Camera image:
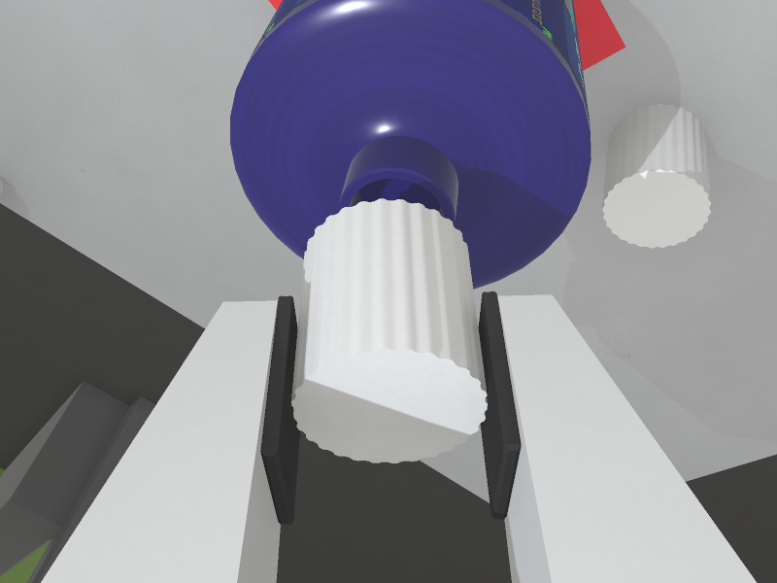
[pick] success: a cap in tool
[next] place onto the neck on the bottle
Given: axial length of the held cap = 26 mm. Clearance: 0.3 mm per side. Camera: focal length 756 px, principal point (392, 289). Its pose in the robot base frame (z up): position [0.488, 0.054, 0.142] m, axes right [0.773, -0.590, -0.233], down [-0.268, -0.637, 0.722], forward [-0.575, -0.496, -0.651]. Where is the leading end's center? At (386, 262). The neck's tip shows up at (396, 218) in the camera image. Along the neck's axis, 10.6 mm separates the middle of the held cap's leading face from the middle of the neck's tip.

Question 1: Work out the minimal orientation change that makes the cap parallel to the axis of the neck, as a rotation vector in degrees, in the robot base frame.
[-7, -5, 1]
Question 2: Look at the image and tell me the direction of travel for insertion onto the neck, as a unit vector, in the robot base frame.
[-0.14, 0.00, -0.99]
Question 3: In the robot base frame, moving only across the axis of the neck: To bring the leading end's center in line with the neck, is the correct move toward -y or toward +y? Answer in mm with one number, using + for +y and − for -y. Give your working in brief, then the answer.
Move to the right ≈ 0.1 mm, along [0.70, -0.71, -0.10]
Move away from the viewer ≈ -0.1 mm, along [-0.70, -0.71, 0.10]
y: 0.1 × -0.71 + -0.1 × -0.71 = 0.0 mm
=> 0.0
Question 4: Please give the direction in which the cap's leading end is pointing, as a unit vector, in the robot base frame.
[-0.22, 0.13, -0.97]
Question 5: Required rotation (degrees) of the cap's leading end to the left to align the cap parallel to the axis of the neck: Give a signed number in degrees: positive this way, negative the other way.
-8
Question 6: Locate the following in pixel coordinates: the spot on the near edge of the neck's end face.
(405, 170)
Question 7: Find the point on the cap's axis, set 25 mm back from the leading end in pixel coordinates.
(389, 402)
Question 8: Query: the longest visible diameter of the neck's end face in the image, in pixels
117 px
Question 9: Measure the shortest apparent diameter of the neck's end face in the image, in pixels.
92 px
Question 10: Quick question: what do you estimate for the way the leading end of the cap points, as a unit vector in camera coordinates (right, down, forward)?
[-0.02, -0.72, 0.70]
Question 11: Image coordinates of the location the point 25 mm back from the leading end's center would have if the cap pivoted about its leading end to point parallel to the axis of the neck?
(361, 394)
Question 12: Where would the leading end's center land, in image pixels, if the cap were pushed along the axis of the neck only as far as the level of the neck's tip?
(395, 219)
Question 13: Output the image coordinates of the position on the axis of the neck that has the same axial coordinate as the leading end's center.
(387, 262)
